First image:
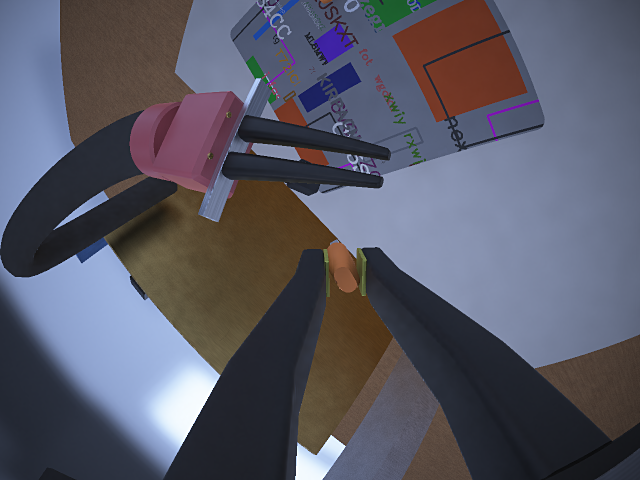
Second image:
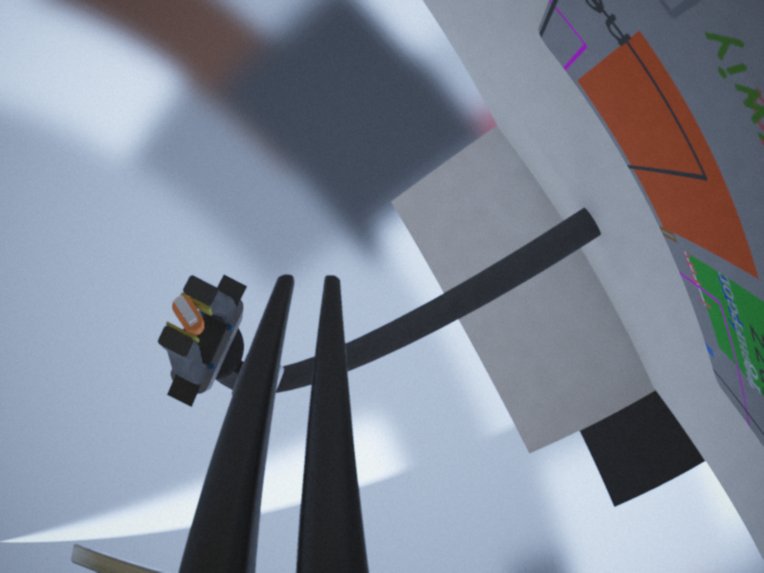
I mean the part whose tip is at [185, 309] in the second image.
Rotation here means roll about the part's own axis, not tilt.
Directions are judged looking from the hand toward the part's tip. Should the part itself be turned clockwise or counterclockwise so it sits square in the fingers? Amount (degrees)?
clockwise, 29°
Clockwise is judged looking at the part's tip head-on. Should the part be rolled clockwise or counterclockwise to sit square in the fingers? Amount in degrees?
counterclockwise, 29°
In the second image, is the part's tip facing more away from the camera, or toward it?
toward
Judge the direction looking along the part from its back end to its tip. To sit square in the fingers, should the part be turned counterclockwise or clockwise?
clockwise
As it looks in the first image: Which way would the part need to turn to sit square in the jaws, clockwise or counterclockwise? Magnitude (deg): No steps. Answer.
clockwise, 29°
